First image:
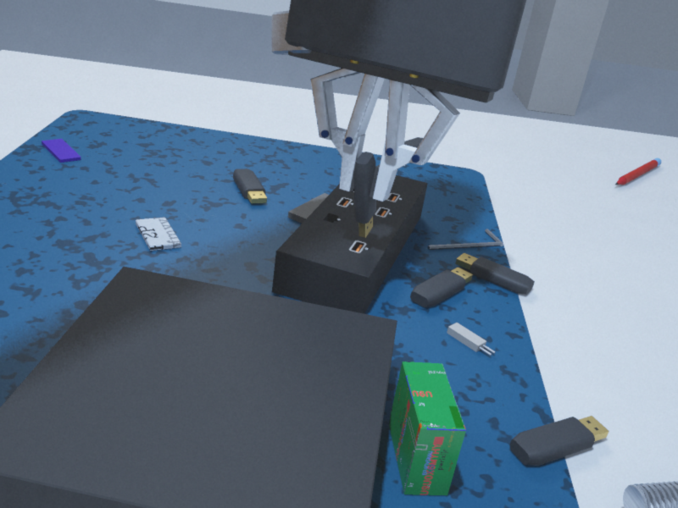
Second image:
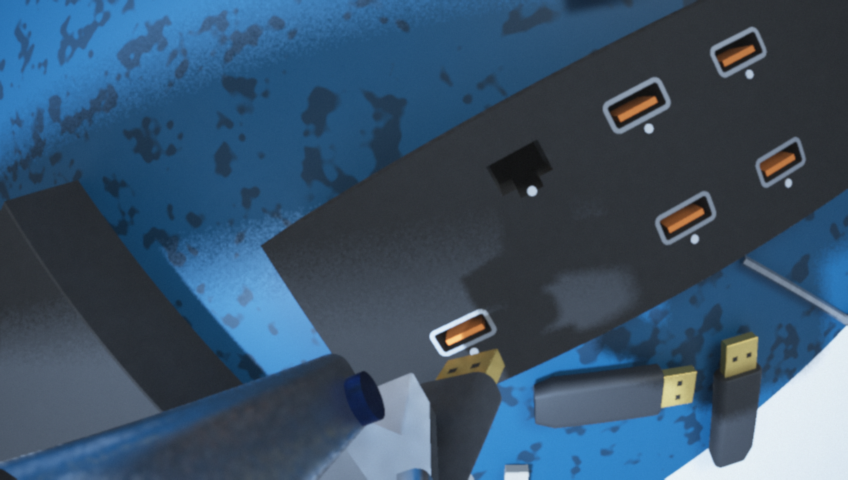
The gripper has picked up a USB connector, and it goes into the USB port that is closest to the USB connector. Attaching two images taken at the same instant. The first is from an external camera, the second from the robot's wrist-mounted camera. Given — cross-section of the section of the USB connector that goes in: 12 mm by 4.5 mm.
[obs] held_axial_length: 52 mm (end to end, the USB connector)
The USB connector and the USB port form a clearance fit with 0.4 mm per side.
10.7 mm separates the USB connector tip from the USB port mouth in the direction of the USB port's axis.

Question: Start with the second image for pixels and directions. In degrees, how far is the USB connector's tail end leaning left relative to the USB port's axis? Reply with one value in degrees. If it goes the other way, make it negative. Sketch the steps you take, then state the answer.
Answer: Leading end at (475, 363)
20 mm back along its center line: (444, 419)
If it were straight, that would be at (473, 419)
The difference has a component of 29.2 px left
At about 5.66 px/mm, that's 29.2 / 5.66 = 5.2 mm
Its tail end leans asin(5.2 / 20) = 15° that way, so its leading end points right
Answer: 15
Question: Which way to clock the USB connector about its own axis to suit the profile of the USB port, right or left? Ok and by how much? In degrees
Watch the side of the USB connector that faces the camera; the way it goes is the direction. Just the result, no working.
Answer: 5° left
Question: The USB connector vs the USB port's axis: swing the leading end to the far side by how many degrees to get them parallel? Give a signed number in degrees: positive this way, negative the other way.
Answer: 2
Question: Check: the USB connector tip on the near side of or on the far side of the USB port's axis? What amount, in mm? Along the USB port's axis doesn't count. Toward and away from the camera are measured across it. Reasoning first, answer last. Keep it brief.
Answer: The second image: leading end at (475, 363), USB port at (463, 333)
The first image: leading end at (365, 231), USB port at (357, 246)
Let g be the gap along the axis, d the offset away from the second image's camera, and s the offset to the right in the second image
s ≈ 3.2 mm
In the second image it looks 6.1 mm out along the axis: 0.46 g + 0.89 d - 0.03 s = 6.1
In the first image it looks 10.0 mm out along the axis: 0.89 g - 0.32 d + 0.34 s = 10.0
Solving: g = 10.6 mm, d = 1.5 mm
Answer: 1.5 mm to the far side
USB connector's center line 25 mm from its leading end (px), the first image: (365, 197)
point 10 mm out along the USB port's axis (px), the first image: (360, 232)
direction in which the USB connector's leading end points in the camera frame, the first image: [0.04, 0.77, 0.64]
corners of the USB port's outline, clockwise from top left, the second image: (433, 335), (482, 312), (493, 330), (444, 353)
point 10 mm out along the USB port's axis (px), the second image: (461, 354)
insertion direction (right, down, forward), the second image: [0.11, -0.28, 0.95]
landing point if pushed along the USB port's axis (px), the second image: (476, 339)
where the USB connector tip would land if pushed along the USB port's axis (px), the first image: (363, 246)
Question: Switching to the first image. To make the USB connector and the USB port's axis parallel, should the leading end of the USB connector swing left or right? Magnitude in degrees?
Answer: 8° left
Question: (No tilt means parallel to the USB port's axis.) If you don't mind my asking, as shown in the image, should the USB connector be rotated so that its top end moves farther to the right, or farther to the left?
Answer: Its top end should move 8° farther to the right.
